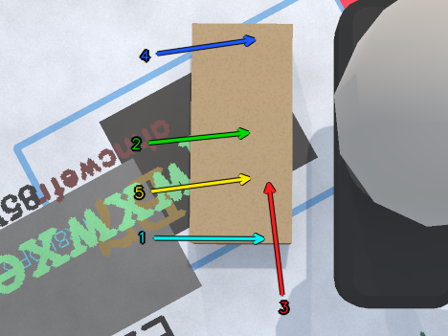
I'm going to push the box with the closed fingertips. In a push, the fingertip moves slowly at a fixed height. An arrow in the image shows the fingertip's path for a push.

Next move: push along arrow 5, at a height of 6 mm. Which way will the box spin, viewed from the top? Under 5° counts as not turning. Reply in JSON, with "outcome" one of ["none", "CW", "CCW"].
{"outcome": "CCW"}

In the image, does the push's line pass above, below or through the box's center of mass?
Below it

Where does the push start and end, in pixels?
From (152, 191) to (248, 178)
